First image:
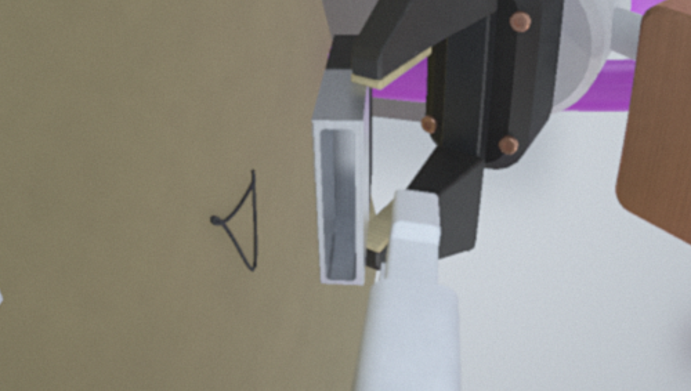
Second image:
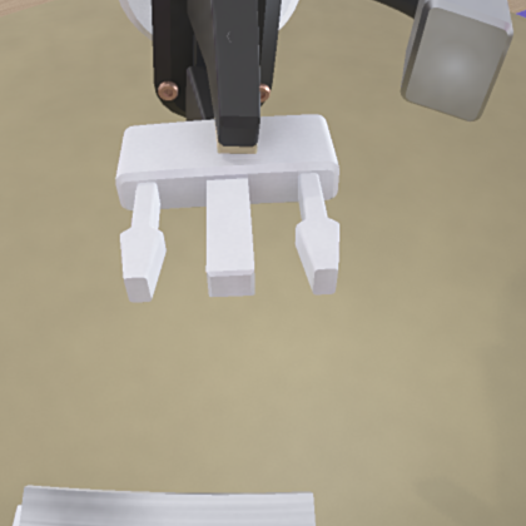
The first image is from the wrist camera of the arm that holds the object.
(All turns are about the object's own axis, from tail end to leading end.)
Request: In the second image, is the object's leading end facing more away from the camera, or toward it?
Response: Toward
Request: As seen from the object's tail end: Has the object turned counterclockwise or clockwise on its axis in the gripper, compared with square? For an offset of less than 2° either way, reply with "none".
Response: Clockwise
